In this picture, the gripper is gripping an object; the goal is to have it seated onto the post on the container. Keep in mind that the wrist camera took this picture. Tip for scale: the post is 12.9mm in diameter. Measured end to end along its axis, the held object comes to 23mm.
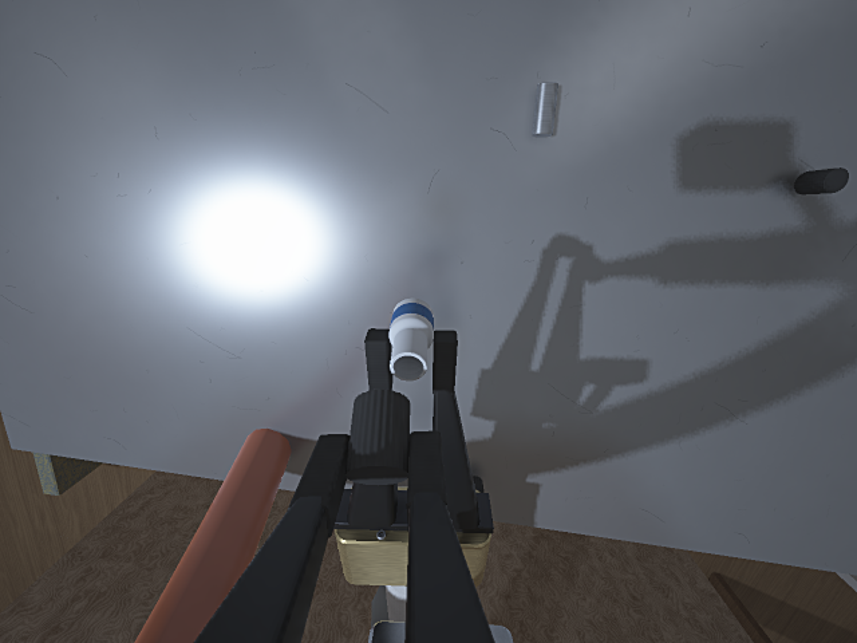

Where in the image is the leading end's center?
(382, 403)
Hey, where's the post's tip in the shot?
(408, 367)
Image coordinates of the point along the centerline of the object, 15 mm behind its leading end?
(379, 448)
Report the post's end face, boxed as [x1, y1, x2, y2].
[390, 352, 426, 381]
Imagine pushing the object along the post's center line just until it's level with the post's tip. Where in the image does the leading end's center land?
(386, 380)
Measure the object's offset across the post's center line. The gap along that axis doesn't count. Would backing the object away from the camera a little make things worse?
Yes
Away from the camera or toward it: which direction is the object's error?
Away from the camera.
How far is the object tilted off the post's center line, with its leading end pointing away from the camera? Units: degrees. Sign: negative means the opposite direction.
-17
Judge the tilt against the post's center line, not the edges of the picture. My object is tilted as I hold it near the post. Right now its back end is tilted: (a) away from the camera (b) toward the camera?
a
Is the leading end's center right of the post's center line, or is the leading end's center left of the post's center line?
Left
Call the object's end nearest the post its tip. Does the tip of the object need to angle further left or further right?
Further right
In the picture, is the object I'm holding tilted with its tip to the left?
Yes
